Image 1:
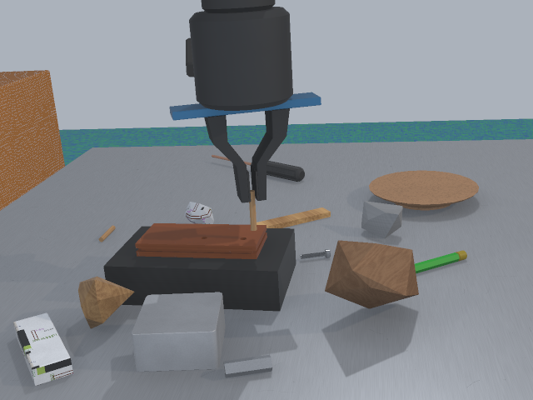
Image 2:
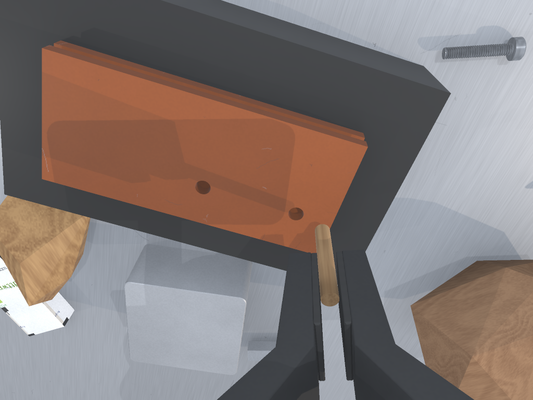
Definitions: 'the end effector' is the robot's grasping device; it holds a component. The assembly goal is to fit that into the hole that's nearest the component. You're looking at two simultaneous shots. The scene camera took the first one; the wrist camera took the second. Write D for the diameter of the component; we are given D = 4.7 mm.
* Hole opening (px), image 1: [243, 238]
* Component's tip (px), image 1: [253, 229]
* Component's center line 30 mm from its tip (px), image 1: [251, 192]
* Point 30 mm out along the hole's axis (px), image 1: [240, 201]
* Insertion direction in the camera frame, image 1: [0.06, 0.94, 0.33]
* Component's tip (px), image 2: [322, 230]
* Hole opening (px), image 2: [295, 213]
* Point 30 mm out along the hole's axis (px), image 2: [295, 276]
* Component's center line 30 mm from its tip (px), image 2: [329, 296]
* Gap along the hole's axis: 7 mm
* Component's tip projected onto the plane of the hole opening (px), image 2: [321, 217]
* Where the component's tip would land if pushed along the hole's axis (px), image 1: [254, 238]
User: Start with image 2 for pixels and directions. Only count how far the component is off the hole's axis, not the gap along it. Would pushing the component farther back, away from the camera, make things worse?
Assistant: Yes
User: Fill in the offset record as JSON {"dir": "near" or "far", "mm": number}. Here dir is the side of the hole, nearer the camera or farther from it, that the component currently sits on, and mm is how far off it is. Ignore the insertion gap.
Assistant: {"dir": "far", "mm": 2}
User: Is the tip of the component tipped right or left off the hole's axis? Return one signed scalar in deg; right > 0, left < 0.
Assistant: -1
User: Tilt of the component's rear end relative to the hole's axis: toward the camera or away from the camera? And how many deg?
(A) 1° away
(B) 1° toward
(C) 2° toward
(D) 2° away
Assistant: C
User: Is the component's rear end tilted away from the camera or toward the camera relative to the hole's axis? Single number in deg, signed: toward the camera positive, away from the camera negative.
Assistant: 2
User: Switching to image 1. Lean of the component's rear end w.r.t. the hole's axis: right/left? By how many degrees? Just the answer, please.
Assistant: Right, 1°
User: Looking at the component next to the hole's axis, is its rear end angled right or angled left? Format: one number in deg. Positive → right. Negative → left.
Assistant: 1
